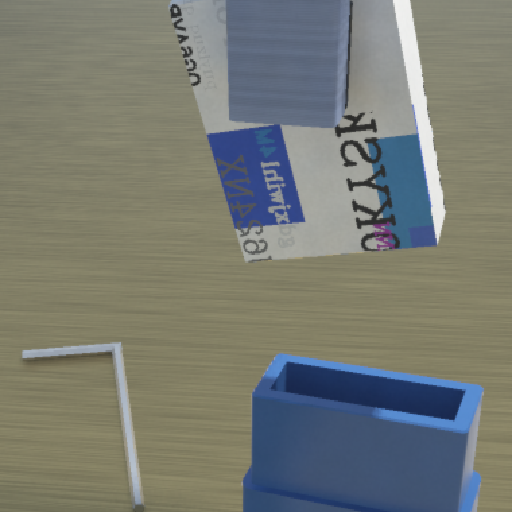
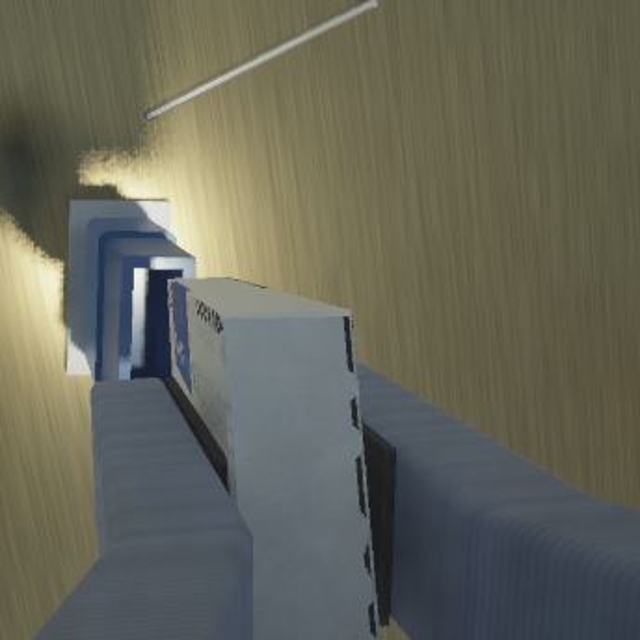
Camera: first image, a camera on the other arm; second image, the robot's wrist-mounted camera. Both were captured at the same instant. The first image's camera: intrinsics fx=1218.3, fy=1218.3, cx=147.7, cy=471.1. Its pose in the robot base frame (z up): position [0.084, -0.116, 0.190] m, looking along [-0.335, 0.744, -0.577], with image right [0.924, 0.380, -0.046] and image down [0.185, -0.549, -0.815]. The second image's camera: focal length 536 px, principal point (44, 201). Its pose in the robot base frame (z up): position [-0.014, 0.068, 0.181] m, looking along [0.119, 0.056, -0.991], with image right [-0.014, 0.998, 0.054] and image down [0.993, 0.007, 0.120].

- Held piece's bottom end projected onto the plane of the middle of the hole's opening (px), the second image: (157, 319)
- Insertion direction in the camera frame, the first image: [0.05, 0.82, 0.58]
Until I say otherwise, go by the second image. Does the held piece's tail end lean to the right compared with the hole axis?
No
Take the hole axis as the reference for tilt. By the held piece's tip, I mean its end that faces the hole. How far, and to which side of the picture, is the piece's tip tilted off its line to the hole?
11° to the right
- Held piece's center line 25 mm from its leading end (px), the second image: (232, 424)
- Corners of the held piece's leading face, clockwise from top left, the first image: (260, 232), (443, 214), (435, 245), (248, 262)
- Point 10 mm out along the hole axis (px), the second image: (167, 361)
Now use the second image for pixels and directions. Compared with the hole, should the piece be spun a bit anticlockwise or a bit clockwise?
clockwise
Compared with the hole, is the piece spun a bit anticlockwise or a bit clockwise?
anticlockwise
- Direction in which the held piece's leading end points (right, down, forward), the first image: [0.30, 0.72, 0.63]
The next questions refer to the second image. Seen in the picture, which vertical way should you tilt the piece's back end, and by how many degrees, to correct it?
Down, 12°
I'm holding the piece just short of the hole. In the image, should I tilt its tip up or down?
Up
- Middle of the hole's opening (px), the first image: (367, 389)
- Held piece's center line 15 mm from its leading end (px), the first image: (328, 172)
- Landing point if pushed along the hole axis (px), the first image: (336, 384)
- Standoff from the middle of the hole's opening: 33.7 mm
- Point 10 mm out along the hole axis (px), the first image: (369, 348)
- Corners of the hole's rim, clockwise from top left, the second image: (134, 268), (183, 268), (176, 417), (129, 418)
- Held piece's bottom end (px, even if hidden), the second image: (204, 380)
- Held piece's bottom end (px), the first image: (344, 238)
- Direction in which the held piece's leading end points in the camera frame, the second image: [0.13, 0.08, 0.99]
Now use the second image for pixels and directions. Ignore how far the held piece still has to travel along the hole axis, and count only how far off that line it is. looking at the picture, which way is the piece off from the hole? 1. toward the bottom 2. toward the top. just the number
2
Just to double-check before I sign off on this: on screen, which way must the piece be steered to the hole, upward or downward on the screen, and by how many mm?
Downward, 6.6 mm
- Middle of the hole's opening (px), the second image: (155, 344)
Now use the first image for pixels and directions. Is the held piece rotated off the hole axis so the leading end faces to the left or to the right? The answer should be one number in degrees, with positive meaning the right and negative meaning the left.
14
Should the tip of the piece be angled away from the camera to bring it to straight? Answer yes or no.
no
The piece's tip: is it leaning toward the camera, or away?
away
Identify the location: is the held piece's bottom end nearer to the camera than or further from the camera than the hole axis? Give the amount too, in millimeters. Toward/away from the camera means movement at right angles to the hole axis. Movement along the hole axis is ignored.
1.5 mm further
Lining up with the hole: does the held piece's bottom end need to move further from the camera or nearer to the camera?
Nearer
